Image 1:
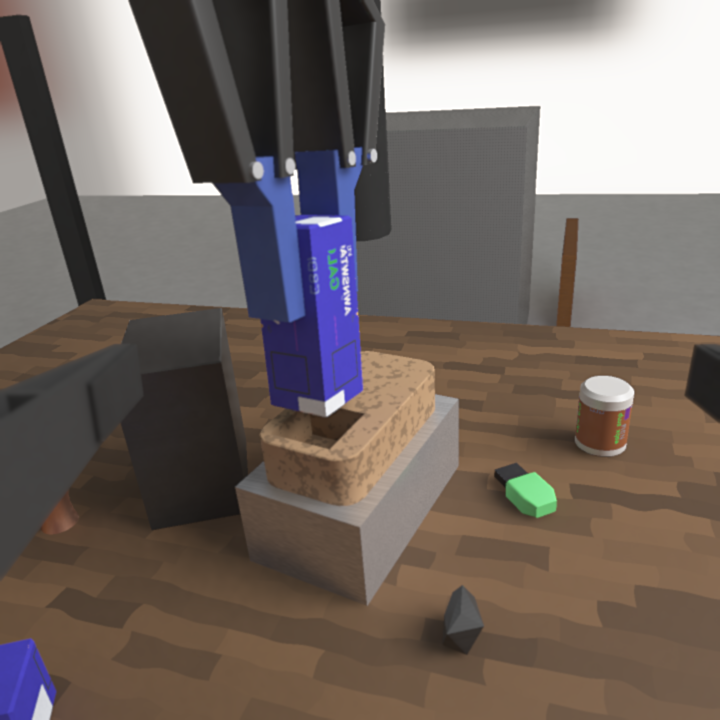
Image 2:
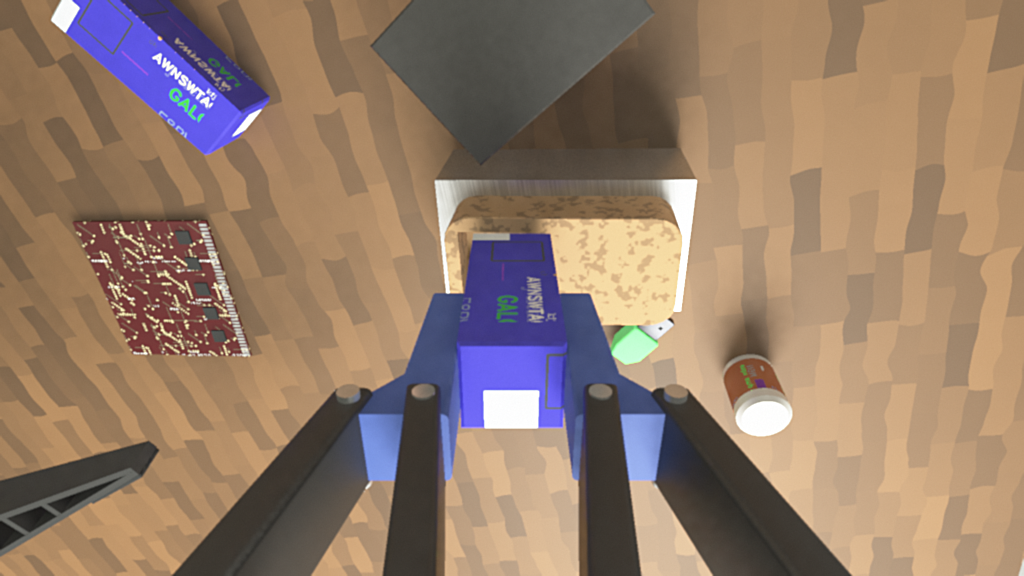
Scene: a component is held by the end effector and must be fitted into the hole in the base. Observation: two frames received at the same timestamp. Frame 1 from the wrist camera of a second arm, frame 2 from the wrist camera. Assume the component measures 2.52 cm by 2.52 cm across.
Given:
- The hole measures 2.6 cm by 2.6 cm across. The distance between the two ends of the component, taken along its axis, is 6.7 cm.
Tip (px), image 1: (317, 399)
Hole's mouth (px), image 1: (318, 423)
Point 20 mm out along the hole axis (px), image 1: (312, 376)
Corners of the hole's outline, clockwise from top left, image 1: (269, 433), (308, 400), (364, 413), (329, 449)
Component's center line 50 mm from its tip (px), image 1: (305, 269)
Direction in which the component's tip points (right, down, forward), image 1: [0.06, 0.93, 0.35]
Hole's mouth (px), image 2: (496, 266)
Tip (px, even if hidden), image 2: (511, 267)
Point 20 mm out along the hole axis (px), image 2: (489, 295)
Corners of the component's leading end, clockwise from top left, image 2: (476, 234), (547, 234), (545, 297), (478, 297)
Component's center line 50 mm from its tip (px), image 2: (511, 348)
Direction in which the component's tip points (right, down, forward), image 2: [0.00, -0.46, 0.89]
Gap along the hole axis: 6 mm
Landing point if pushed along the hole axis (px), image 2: (513, 258)
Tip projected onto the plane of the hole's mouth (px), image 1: (319, 413)
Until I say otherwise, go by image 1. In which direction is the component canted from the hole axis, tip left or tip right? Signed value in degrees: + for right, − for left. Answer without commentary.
-1
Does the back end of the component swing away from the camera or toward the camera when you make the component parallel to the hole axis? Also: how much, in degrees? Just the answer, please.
Toward, 6°
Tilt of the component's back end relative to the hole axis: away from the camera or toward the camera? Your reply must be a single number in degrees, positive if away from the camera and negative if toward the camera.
6
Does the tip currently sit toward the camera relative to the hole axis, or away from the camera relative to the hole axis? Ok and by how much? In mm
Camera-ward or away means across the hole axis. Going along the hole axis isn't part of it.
Away, 7 mm
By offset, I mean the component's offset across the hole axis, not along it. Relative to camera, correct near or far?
Near
